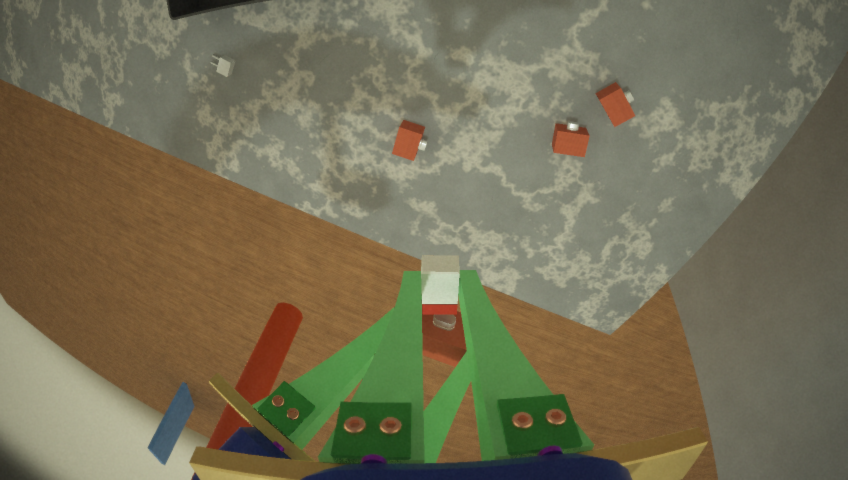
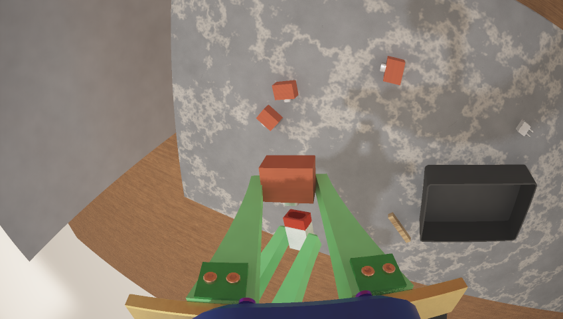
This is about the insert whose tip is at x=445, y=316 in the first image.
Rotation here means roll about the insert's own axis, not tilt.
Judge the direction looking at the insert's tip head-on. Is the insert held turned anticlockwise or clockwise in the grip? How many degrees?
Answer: 13 deg anticlockwise
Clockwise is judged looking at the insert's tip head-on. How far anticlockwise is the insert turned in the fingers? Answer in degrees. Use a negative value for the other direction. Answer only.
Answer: 13
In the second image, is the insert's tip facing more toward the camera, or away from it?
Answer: away
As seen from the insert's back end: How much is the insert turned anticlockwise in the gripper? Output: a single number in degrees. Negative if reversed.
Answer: -13
